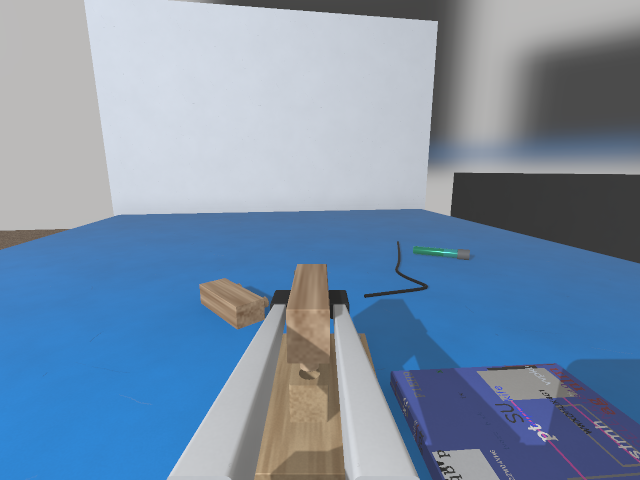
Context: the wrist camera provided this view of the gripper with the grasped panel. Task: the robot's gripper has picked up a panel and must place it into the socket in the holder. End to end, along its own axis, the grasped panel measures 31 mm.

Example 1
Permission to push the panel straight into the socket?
Yes. It's lined up and straight, so push it straight in.

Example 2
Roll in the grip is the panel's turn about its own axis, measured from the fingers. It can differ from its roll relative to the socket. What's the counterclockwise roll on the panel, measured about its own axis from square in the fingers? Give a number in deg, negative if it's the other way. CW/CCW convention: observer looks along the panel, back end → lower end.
0
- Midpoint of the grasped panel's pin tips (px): [310, 342]
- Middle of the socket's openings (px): [310, 347]
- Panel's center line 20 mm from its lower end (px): [310, 303]
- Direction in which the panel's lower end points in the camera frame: [0.00, 0.98, 0.21]

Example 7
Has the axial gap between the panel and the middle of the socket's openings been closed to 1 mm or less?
No
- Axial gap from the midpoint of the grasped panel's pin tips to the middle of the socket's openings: 2.9 mm
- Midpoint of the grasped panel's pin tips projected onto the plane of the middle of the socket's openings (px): [310, 347]
